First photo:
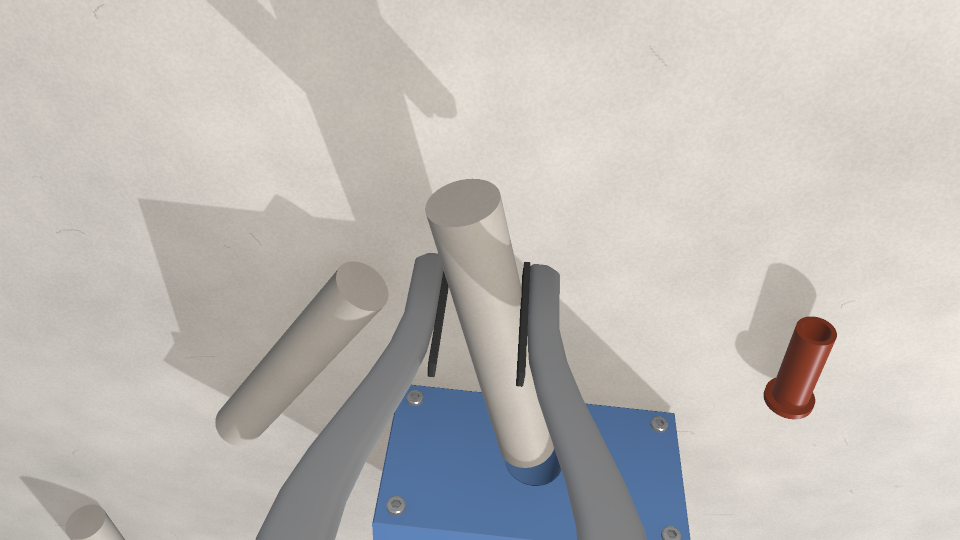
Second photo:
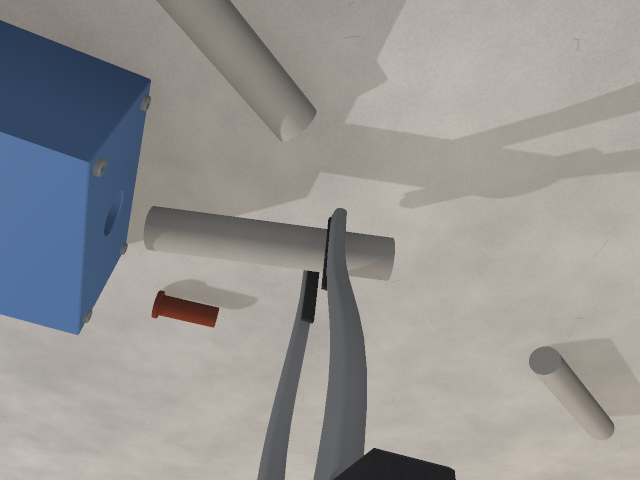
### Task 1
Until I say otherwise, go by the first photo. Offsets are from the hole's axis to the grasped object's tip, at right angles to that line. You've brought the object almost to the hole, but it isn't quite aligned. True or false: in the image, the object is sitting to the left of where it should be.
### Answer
True
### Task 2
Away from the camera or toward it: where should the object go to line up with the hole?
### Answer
Away from it
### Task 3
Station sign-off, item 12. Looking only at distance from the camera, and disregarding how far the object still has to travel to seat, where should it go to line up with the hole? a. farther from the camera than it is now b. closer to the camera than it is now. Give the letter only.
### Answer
a
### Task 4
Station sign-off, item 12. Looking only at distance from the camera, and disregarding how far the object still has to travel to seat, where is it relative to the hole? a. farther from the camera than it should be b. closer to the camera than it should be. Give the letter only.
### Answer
b
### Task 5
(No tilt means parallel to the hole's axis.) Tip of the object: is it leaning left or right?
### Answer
Right.
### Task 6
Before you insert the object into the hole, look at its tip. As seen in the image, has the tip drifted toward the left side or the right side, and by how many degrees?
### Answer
The right side, 15 degrees
